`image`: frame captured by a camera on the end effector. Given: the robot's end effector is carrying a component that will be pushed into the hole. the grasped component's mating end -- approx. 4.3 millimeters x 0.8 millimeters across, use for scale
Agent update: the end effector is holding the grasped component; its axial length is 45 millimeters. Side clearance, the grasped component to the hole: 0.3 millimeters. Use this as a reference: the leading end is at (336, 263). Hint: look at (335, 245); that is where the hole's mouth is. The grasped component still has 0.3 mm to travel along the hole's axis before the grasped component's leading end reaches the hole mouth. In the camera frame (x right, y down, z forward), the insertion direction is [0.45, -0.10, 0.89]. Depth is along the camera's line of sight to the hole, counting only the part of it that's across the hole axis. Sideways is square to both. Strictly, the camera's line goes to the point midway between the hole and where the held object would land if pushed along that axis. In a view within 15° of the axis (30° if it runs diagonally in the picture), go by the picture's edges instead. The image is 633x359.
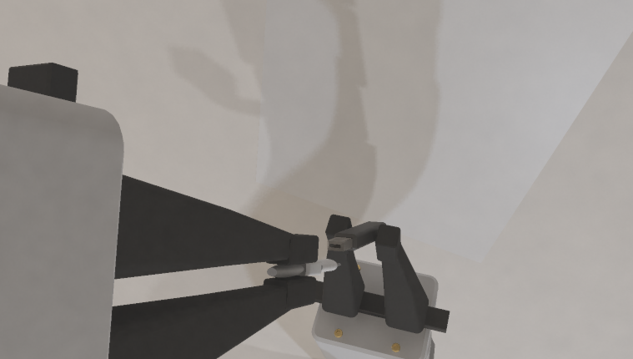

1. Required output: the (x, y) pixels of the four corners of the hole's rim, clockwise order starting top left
(329, 243), (340, 244), (340, 248), (329, 247)

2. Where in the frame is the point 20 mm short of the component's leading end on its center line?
(311, 267)

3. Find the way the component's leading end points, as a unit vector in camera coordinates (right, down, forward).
[0.43, 0.07, 0.90]

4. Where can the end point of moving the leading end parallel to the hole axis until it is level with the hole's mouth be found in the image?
(336, 263)

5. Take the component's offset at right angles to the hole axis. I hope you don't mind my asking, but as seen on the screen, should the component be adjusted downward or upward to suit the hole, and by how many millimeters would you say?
Upward, 7 mm

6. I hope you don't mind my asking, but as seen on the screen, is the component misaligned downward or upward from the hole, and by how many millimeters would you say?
Downward, 7 mm

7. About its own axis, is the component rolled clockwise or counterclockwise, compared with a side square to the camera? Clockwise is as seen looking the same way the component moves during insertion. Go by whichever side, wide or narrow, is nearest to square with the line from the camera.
clockwise

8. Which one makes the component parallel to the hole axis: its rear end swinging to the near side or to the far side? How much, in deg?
far side, 5°

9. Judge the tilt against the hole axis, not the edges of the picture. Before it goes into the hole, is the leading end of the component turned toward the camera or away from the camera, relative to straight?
away

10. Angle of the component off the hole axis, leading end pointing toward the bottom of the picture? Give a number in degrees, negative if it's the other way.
8
